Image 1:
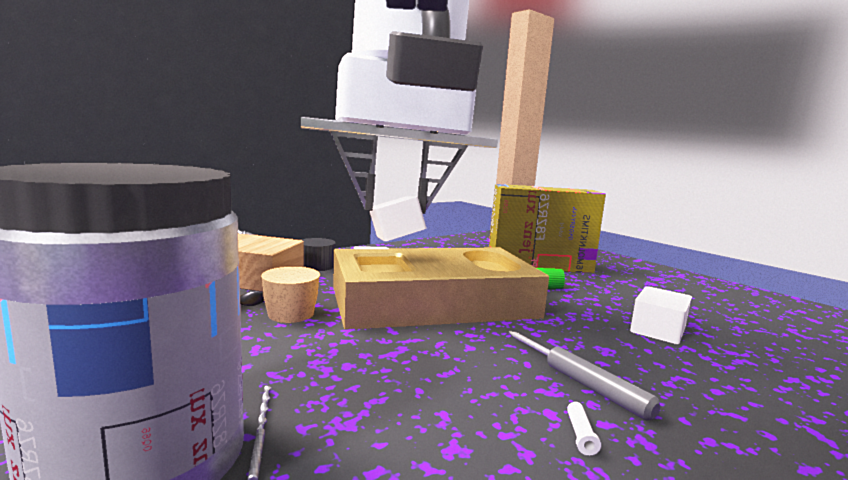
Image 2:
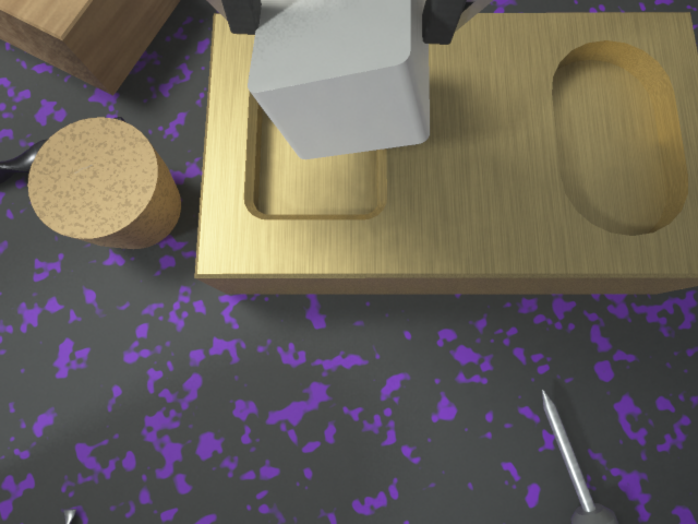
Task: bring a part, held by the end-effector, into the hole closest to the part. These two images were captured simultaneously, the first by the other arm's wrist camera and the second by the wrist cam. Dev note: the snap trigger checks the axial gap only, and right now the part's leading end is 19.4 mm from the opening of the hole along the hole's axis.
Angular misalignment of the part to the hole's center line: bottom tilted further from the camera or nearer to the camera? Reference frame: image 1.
nearer
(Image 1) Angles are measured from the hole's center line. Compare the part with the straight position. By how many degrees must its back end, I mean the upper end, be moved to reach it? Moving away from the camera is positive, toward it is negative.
-4°
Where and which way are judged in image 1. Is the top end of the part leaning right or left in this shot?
Left.
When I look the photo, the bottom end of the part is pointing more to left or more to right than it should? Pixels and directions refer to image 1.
right
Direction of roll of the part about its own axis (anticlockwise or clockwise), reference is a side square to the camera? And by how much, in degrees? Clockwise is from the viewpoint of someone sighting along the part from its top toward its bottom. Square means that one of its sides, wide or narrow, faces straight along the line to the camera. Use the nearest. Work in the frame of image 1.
anticlockwise, 9°
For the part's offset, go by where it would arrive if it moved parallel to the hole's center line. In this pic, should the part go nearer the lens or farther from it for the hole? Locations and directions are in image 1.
Nearer
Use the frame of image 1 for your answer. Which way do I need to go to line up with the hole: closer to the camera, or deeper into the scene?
Closer to the camera.
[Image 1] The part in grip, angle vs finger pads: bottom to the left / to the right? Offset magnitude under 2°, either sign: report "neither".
right
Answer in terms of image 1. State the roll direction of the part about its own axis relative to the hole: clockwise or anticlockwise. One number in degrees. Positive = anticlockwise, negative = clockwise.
-1
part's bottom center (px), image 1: (400, 232)
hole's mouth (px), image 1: (383, 261)
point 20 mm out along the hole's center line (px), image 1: (384, 232)
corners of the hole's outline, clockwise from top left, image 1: (355, 253), (399, 253), (414, 270), (364, 271)
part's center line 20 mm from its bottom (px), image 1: (392, 203)
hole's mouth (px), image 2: (316, 133)
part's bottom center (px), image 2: (363, 75)
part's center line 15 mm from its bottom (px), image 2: (341, 19)
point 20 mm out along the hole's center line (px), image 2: (309, 88)
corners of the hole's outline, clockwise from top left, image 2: (258, 61), (377, 61), (379, 212), (251, 212)
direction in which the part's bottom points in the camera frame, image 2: [0.30, 0.33, 0.89]
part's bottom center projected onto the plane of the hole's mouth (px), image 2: (361, 121)
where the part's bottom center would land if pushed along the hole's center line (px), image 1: (399, 260)
